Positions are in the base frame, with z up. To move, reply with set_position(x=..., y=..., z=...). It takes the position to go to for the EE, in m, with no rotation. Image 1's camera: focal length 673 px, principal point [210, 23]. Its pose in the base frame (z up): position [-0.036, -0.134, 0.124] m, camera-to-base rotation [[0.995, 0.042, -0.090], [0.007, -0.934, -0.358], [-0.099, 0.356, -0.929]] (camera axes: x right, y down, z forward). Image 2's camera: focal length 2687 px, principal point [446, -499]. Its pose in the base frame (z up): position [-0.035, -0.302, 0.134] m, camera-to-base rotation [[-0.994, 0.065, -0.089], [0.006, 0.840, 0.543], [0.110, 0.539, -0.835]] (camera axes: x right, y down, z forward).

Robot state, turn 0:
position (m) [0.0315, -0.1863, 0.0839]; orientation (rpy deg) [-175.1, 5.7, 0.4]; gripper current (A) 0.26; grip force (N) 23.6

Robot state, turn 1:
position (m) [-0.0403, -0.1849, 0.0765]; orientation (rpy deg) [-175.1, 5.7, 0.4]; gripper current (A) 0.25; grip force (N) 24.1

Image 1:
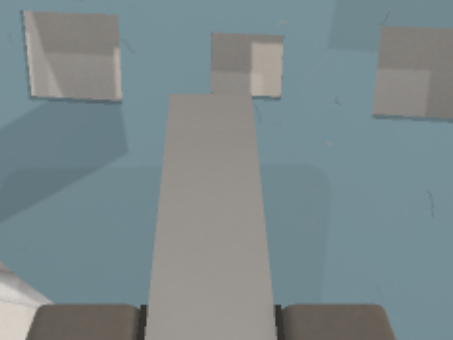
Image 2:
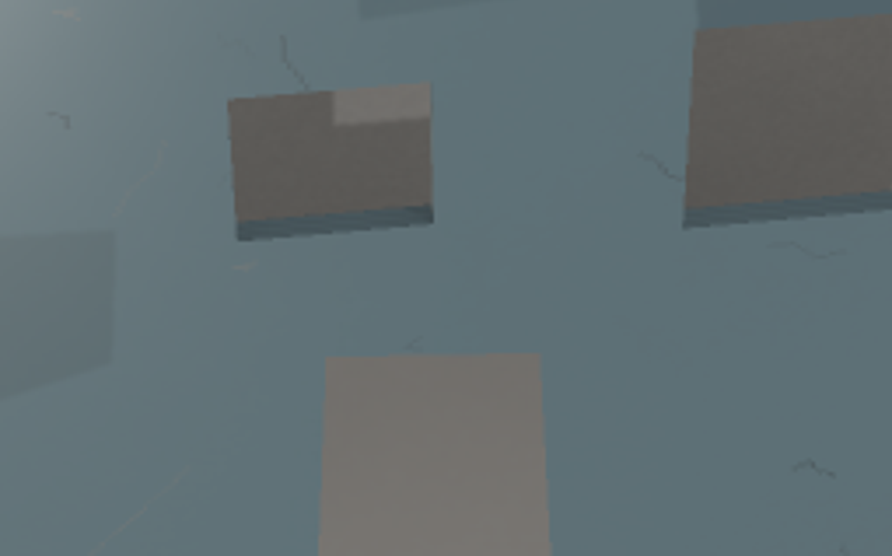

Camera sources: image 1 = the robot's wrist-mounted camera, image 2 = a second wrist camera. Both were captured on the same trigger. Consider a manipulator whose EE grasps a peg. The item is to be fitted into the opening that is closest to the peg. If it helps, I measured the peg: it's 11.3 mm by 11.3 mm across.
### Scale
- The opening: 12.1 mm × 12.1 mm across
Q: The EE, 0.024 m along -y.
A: set_position(x=-0.0403, y=-0.2089, z=0.0765)
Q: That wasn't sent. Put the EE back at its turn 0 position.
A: set_position(x=0.0315, y=-0.1863, z=0.0839)
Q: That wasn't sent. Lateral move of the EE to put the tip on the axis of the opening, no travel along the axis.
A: set_position(x=-0.0363, y=-0.1845, z=0.0765)
